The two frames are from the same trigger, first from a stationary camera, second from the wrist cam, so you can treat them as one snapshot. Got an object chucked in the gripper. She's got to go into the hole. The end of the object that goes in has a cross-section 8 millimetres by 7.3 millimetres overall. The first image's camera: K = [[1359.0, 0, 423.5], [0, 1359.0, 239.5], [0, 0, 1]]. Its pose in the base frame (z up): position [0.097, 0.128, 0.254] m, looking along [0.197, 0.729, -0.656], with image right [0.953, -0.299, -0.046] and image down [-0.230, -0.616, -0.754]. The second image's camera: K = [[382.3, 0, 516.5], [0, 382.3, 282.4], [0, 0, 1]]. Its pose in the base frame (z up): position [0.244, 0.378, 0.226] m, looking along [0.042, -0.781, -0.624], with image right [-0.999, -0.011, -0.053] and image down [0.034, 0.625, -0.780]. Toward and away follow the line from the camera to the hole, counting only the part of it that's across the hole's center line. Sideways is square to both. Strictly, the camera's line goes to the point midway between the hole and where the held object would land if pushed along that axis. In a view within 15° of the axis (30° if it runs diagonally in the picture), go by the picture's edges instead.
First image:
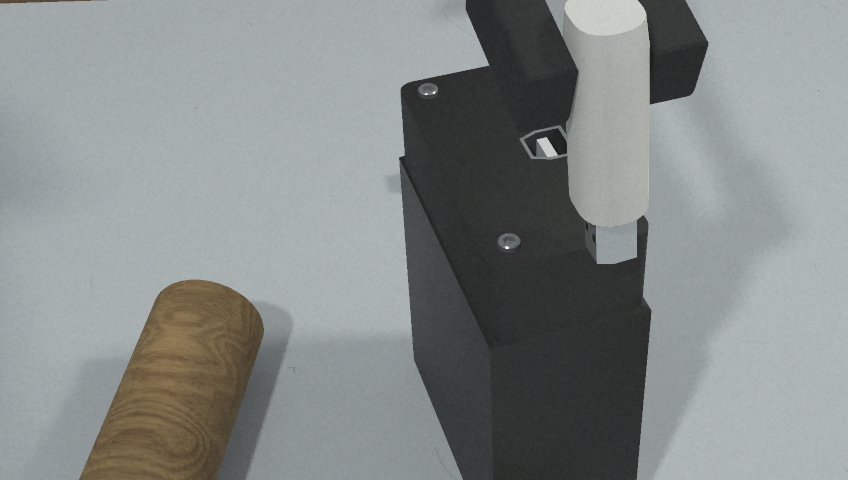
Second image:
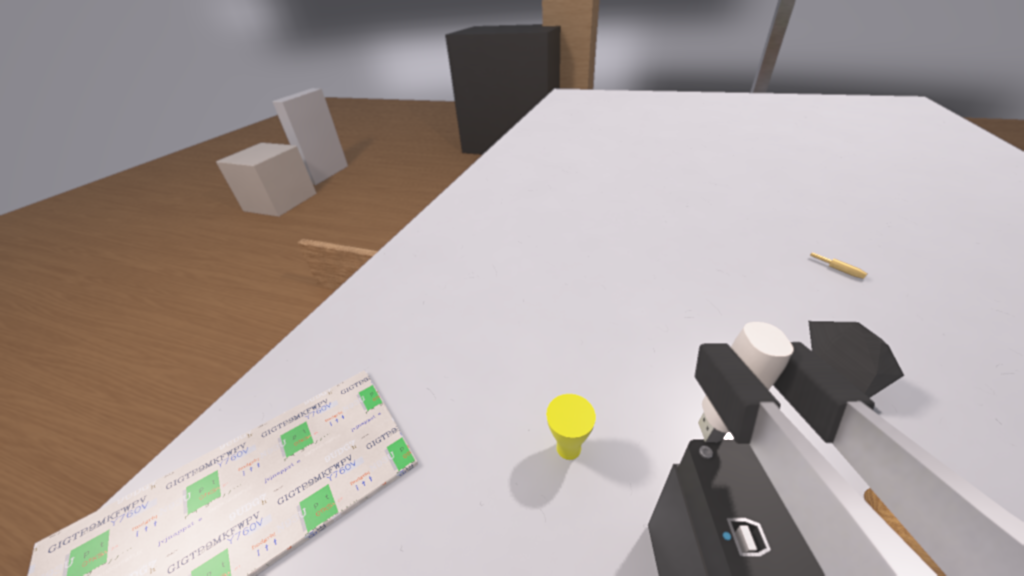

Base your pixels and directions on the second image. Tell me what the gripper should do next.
Swing the object's rear end 2 degrees left and 3 degrees towards the camera, pivoting on its lower end. Shift the object 24.3 mm right and 24.6 mm towards the camera. Then push it straight in.
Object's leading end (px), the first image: (609, 249)
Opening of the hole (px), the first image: (547, 144)
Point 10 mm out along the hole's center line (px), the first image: (547, 103)
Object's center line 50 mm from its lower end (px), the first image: (605, 20)
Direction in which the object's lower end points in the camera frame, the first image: [0.11, 0.73, 0.67]
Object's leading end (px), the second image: (710, 432)
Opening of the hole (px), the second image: (749, 536)
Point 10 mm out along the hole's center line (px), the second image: (760, 524)
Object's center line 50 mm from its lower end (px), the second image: (765, 342)
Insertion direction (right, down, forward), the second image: [0.05, 0.78, 0.62]
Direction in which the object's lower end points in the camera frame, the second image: [-0.01, 0.78, 0.62]
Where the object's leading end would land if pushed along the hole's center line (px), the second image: (710, 433)
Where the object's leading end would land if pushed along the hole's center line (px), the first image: (609, 251)
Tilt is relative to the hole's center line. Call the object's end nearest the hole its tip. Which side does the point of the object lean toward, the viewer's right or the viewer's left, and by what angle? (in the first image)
The viewer's right, 3°
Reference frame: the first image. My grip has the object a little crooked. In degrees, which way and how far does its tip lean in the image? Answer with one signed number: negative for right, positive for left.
-3°
